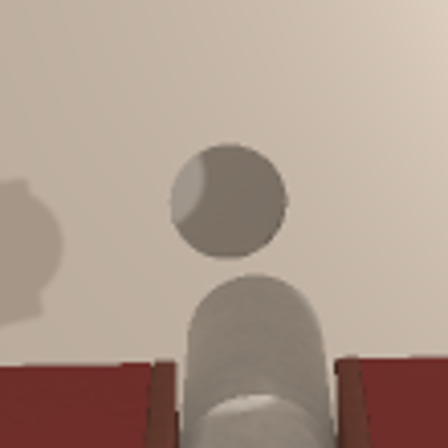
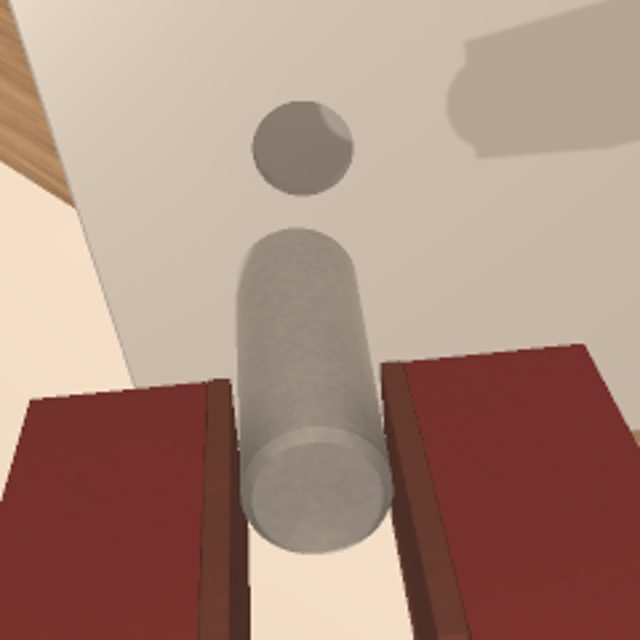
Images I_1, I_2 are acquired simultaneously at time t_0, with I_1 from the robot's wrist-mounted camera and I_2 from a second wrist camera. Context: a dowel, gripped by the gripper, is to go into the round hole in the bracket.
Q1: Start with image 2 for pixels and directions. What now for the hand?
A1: Tilt the dowel's back end 4° left, pivoting on its tip. Shift the dowel 3.3 mm to the far side. Then push it straight in.
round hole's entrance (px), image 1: (228, 202)
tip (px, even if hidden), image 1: (255, 338)
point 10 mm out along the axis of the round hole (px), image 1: (234, 224)
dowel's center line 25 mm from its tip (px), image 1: (257, 434)
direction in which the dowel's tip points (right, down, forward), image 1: [0.00, -0.18, 0.98]
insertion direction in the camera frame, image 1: [-0.06, -0.17, 0.98]
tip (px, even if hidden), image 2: (295, 280)
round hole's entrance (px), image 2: (302, 149)
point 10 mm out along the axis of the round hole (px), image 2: (301, 186)
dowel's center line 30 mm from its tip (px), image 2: (314, 464)
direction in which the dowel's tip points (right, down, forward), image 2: [-0.01, -0.52, 0.85]
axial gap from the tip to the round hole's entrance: 38.2 mm
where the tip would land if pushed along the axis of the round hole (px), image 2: (302, 120)
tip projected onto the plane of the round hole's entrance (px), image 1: (226, 236)
